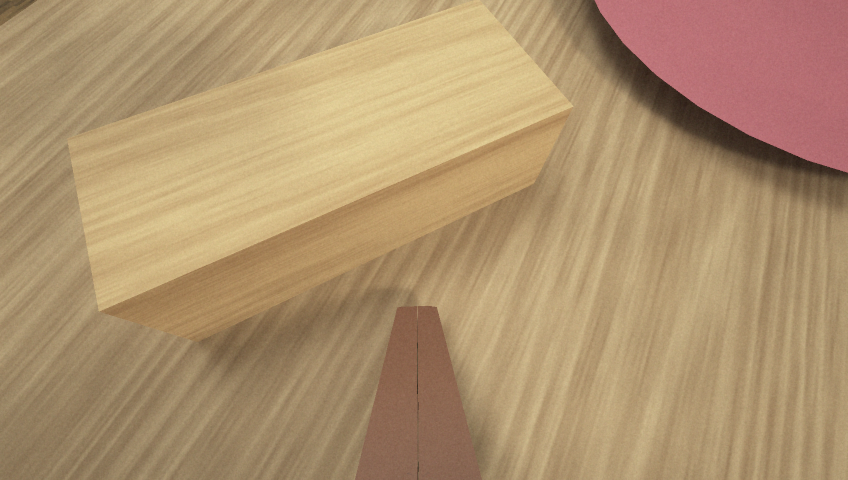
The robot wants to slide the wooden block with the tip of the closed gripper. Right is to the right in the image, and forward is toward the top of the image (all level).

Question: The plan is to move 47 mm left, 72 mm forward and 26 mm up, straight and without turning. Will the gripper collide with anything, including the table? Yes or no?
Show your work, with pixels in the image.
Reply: Path of the gripper's tip: (417, 315) to (266, 63)
Height above the table: 6 mm to 31 mm
After 22 mm, a finger hits the wooden block at (357, 241).
Answer: Yes

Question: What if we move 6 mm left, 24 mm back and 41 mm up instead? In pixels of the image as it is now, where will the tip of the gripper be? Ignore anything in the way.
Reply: (379, 401)
